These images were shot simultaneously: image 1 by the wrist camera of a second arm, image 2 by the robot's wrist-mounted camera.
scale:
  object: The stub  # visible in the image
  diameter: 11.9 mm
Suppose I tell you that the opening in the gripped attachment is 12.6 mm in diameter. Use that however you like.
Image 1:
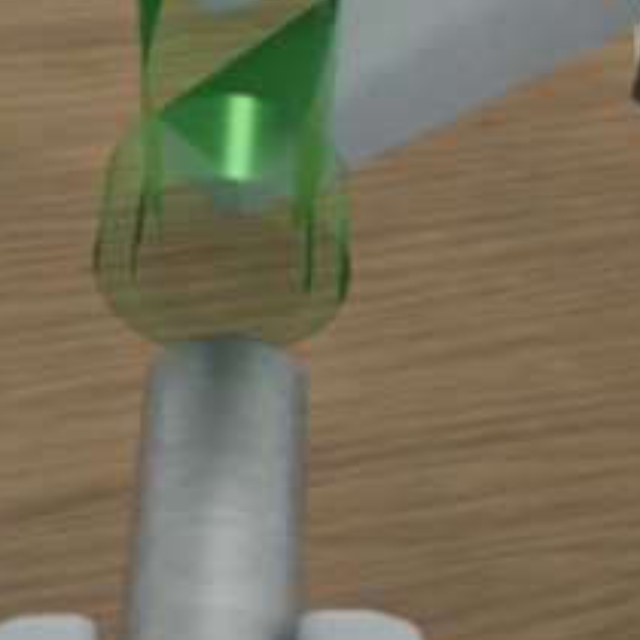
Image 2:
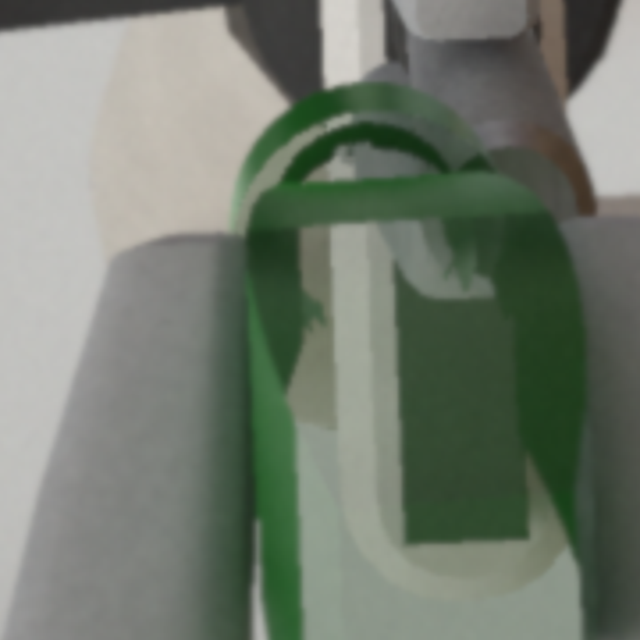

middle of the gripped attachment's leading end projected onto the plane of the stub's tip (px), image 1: (219, 289)
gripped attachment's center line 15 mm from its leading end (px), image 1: (231, 134)
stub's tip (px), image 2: (509, 214)

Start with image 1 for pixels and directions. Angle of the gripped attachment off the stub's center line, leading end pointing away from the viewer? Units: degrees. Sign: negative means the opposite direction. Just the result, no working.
-4.2
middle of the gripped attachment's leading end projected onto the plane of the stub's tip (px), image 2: (367, 212)

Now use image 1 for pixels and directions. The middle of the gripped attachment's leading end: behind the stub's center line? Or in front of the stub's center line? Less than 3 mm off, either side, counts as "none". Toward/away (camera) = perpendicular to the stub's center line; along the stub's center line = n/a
in front

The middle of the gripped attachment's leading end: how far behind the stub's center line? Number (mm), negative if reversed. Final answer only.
-9

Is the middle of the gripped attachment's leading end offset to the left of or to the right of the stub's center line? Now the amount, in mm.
left, 1 mm

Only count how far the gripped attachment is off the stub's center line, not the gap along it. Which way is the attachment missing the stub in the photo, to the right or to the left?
It's missing it to the left.
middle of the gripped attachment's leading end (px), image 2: (367, 217)
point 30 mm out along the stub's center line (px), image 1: (245, 89)

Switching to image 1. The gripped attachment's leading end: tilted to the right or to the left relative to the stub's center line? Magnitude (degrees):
left, 0.3°
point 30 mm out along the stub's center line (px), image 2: (547, 383)
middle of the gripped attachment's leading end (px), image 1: (220, 275)
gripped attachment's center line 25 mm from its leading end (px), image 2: (399, 353)
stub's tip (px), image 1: (227, 372)
